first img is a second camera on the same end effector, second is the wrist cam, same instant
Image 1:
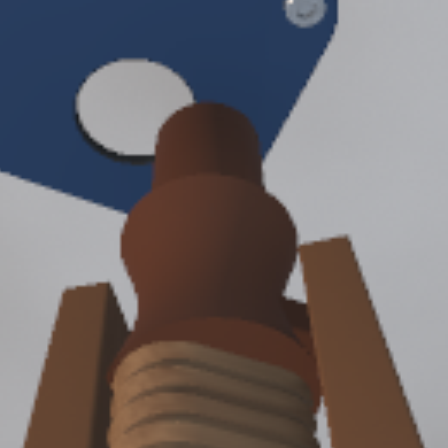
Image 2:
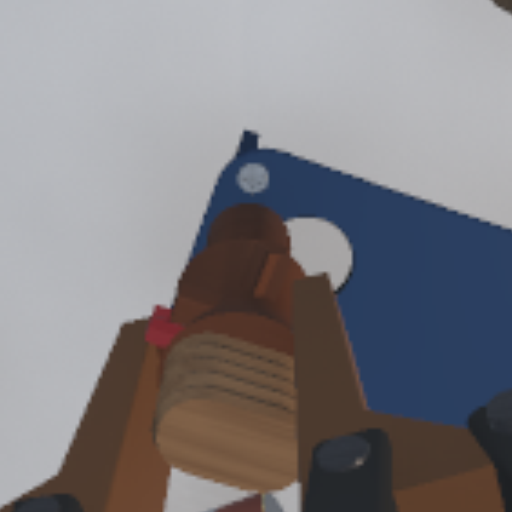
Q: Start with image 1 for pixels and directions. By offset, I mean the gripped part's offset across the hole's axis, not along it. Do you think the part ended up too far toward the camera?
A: No
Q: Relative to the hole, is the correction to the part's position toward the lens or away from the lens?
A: Toward the lens
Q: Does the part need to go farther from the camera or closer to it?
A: Closer to the camera, by 4.3 mm.
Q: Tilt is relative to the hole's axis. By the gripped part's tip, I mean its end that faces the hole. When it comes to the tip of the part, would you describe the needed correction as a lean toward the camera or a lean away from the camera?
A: Toward
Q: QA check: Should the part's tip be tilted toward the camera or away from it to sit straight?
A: The tip should be tilted 4° toward the camera.
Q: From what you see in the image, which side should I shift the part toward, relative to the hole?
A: The left
